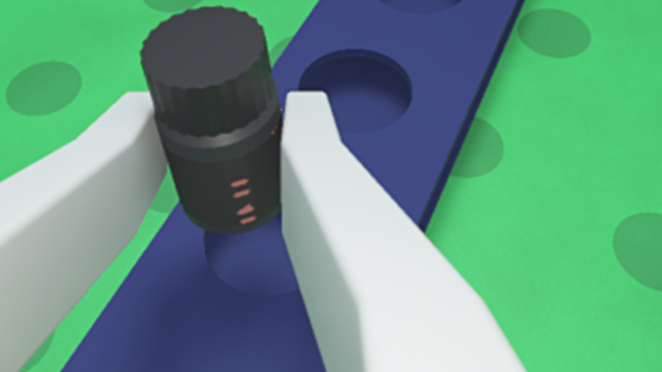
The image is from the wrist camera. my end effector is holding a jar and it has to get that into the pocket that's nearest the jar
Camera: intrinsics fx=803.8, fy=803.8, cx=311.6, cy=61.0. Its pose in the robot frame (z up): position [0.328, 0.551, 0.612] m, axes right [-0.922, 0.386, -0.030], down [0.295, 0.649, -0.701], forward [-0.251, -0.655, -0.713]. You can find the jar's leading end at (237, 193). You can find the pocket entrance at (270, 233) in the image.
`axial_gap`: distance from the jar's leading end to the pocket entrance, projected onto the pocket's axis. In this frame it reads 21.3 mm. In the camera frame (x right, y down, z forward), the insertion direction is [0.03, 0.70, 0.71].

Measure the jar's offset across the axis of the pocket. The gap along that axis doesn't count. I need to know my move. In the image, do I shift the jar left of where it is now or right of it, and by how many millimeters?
Right of it, 6.0 mm

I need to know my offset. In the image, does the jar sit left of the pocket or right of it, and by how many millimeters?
Left of it, 6.0 mm

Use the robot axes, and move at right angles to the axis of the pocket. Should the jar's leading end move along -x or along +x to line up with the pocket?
-x

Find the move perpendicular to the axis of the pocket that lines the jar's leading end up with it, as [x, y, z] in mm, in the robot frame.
[-6.4, -1.2, 0.0]

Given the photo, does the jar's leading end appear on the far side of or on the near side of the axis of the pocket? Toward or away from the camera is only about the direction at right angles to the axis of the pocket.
Near side

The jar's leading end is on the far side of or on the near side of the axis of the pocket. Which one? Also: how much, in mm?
2.6 mm to the near side

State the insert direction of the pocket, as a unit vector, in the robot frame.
[0.00, 0.00, -1.00]

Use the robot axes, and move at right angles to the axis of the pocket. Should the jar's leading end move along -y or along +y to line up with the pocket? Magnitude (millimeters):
1.2 mm -y

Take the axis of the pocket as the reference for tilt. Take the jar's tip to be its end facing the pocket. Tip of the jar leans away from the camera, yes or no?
No

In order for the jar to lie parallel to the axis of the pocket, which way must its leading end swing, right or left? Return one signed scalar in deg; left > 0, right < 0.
+3

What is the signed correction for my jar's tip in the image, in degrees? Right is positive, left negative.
-3°

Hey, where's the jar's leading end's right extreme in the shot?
(283, 184)

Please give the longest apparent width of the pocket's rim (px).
134

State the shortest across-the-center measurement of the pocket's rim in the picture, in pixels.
115

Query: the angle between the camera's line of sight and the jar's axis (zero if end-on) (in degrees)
40

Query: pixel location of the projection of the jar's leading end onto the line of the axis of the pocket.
(263, 179)

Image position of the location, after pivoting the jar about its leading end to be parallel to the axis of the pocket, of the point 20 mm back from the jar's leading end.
(227, 133)

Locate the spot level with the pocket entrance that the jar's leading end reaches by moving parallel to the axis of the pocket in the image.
(246, 247)
